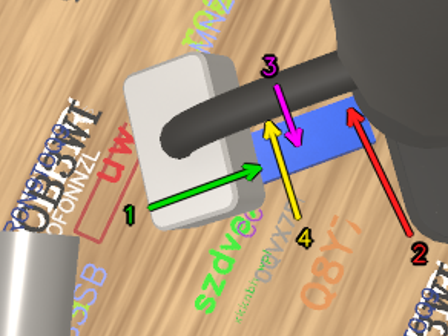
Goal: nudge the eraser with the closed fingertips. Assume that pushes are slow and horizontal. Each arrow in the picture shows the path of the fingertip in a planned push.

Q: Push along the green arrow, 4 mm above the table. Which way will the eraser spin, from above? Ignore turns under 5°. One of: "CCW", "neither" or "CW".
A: neither
